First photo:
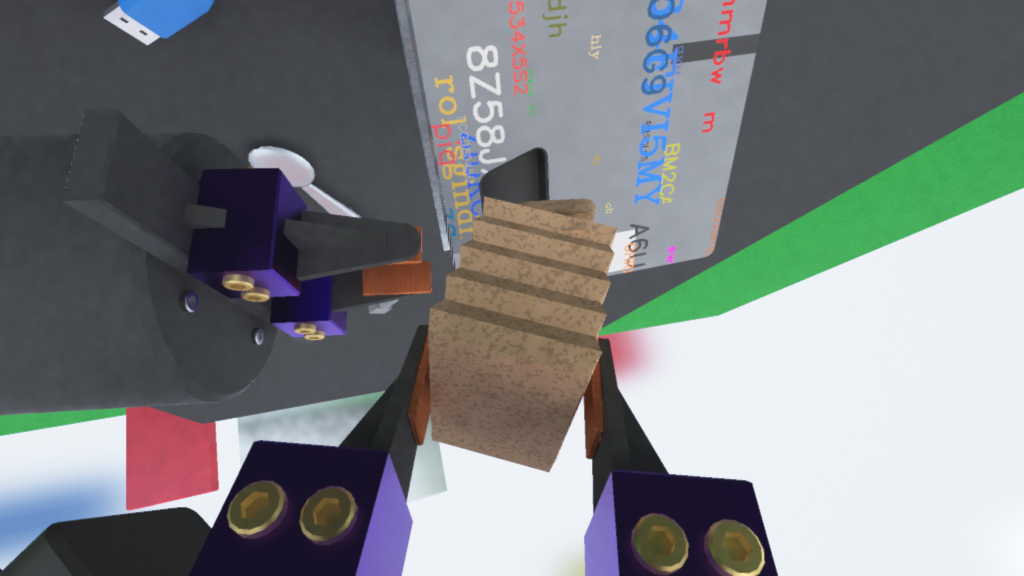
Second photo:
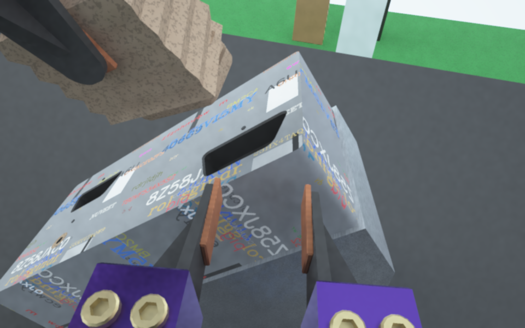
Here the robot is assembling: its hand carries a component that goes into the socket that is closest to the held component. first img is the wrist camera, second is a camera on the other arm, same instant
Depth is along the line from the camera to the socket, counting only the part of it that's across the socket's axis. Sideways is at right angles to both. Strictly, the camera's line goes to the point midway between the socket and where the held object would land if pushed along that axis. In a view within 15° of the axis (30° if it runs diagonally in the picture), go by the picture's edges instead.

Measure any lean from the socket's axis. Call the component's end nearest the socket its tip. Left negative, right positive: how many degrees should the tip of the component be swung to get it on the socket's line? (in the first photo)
-28°

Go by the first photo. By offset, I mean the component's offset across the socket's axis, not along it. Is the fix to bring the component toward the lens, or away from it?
Away from the lens, 3 mm.

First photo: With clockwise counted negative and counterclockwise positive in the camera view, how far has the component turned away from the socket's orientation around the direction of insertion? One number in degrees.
-11°

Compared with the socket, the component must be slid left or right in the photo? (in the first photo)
Left

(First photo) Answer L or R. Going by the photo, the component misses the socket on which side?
R

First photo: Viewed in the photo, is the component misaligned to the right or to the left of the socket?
Right
